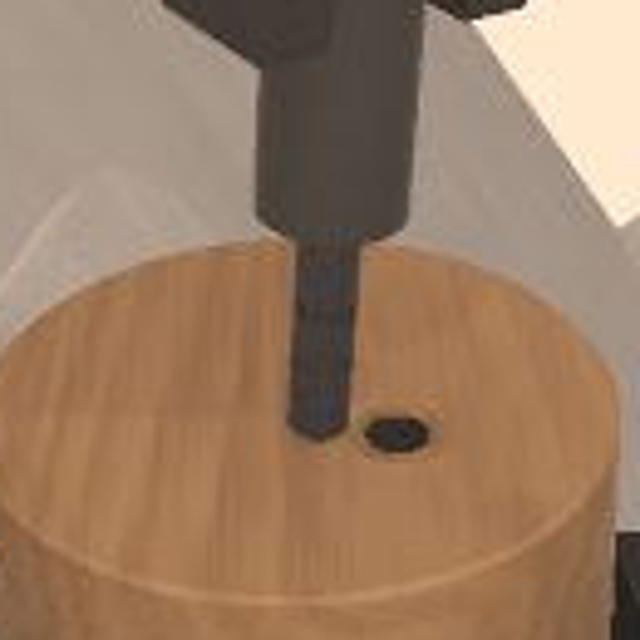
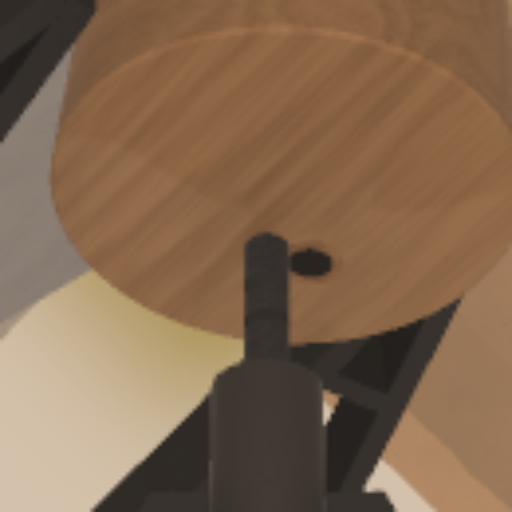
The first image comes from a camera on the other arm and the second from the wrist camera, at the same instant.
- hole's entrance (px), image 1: [398, 434]
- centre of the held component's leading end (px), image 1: [317, 429]
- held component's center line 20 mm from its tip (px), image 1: [337, 104]
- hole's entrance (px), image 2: [310, 263]
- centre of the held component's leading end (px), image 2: [266, 242]
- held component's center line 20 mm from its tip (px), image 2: [267, 457]
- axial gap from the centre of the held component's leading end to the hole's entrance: 0.2 mm
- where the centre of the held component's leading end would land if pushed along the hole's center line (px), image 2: [266, 239]
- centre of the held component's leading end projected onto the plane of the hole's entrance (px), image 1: [317, 432]

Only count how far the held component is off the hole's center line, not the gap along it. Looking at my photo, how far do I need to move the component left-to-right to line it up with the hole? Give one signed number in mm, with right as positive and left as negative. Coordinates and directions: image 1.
+4.5 mm

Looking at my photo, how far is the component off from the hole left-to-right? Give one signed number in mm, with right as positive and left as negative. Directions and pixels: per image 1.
-4.5 mm

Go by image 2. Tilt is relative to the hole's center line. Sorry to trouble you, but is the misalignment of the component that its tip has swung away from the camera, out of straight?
No

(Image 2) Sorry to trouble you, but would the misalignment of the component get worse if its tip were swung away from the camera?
No

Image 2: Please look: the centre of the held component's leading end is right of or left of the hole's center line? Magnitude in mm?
left, 3.6 mm

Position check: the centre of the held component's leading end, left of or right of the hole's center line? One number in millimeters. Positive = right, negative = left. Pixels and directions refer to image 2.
-3.6
